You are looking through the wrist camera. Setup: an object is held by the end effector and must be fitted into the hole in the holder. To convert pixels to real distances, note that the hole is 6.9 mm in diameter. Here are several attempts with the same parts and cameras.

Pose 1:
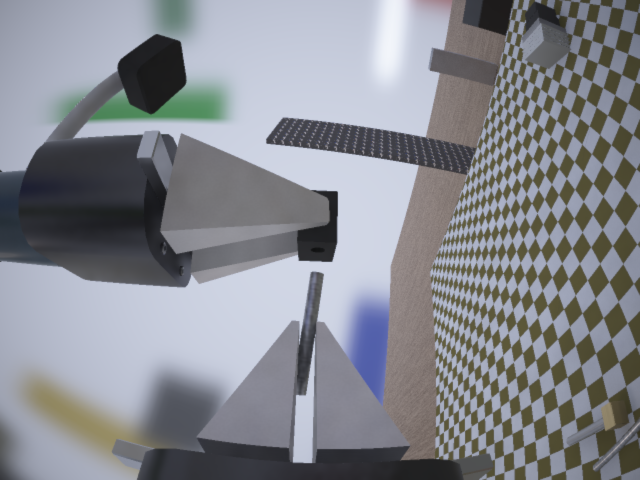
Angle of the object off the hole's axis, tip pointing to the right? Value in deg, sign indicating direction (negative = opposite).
+6.3

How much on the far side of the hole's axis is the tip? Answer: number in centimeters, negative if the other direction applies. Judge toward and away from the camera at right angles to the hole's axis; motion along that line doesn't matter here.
-0.13
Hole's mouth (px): (318, 250)
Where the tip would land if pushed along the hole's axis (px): (318, 249)

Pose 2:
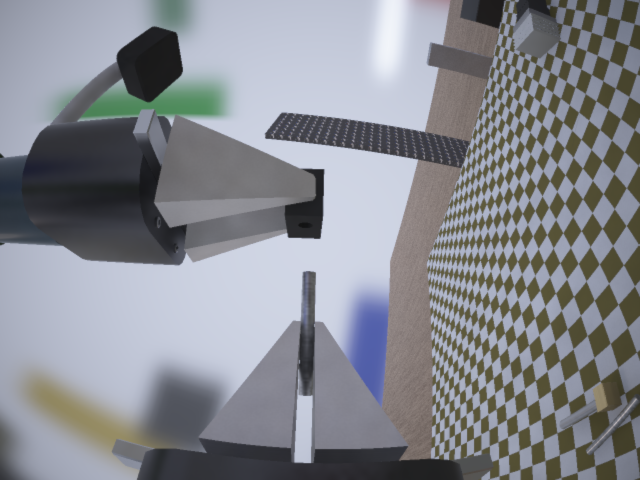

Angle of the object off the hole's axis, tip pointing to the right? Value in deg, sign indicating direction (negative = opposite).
-0.4

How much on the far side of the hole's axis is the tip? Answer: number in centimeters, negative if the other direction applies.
-0.32
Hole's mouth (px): (305, 225)
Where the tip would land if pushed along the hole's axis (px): (311, 222)

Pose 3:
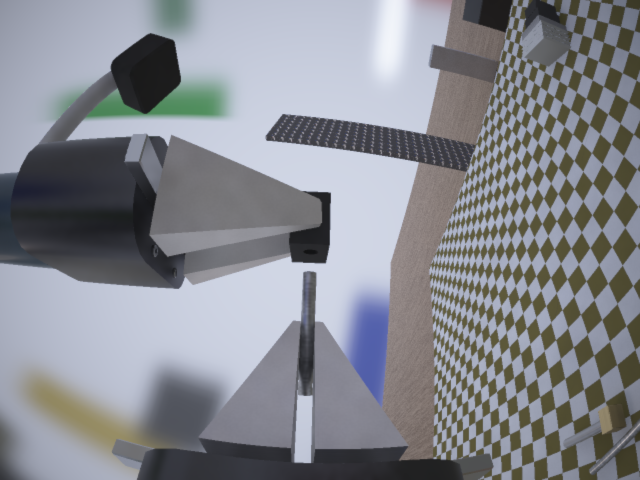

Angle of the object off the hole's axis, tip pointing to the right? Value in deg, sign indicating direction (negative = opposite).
0.0

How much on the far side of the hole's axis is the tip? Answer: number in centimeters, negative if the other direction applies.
0.00
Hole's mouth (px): (310, 252)
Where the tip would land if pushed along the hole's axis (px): (310, 252)

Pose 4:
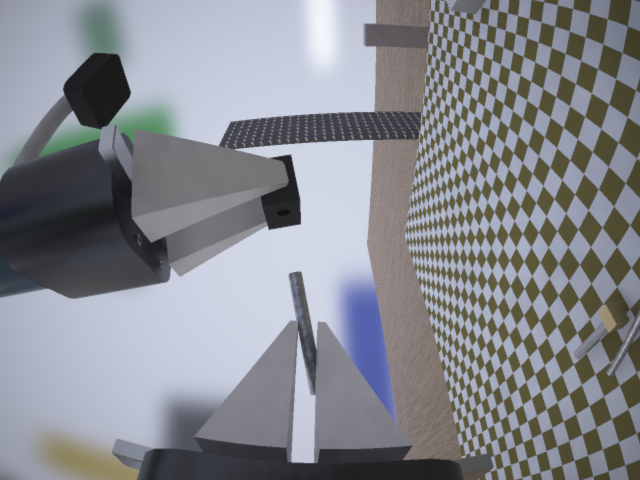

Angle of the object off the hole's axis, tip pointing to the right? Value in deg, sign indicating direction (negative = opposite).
+0.7

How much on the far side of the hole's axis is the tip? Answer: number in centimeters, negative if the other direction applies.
-0.02
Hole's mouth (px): (284, 212)
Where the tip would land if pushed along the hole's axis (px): (283, 212)

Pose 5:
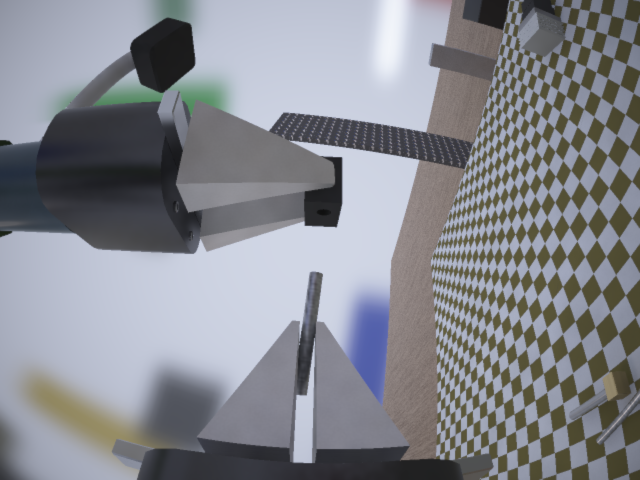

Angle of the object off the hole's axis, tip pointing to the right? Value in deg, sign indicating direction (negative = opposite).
+5.4

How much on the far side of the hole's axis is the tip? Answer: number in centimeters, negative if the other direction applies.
-0.06
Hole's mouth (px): (323, 212)
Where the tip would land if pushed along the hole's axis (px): (318, 211)

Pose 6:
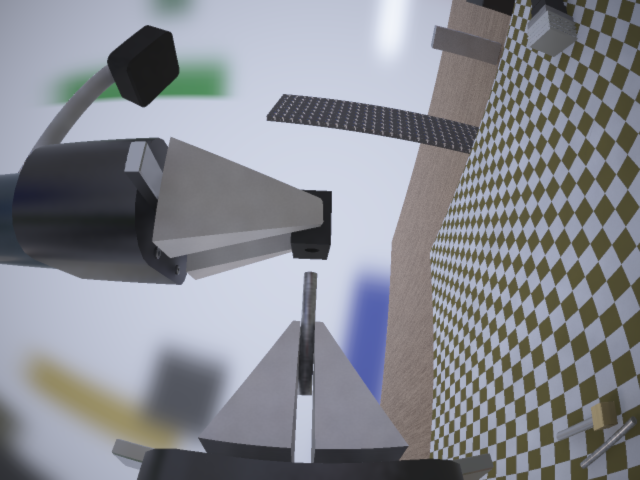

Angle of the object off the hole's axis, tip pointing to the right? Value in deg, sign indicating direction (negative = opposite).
+0.7

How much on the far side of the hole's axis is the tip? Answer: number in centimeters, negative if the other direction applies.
-0.02
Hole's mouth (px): (311, 250)
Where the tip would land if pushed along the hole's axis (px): (311, 250)

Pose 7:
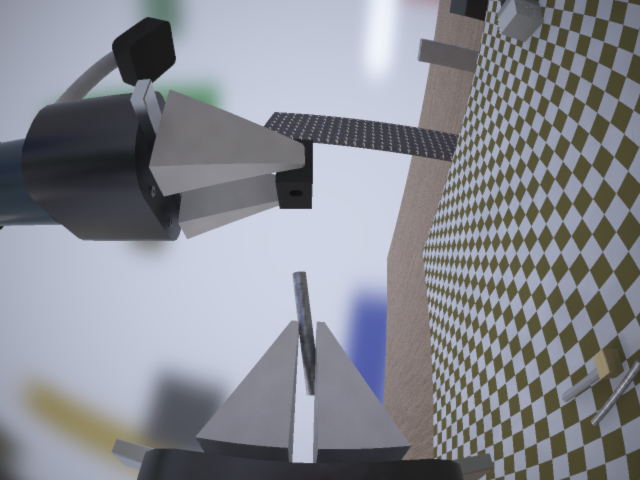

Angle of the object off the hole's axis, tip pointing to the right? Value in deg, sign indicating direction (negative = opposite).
-7.1
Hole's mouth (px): (296, 193)
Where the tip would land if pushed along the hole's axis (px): (300, 193)

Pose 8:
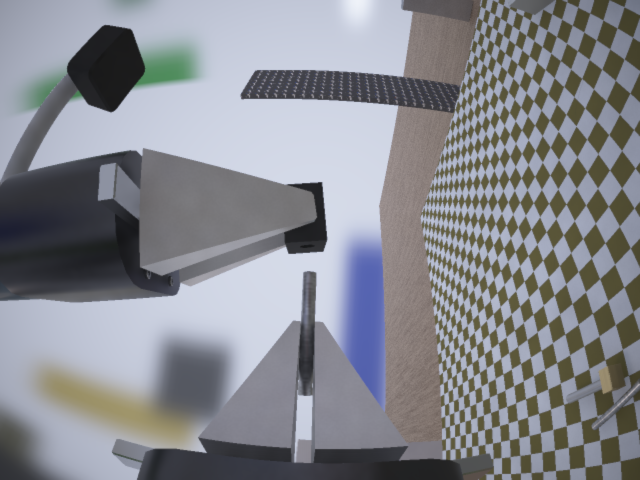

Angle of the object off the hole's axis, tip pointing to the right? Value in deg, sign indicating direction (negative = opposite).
+6.5
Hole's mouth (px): (307, 246)
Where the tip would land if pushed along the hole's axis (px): (307, 247)
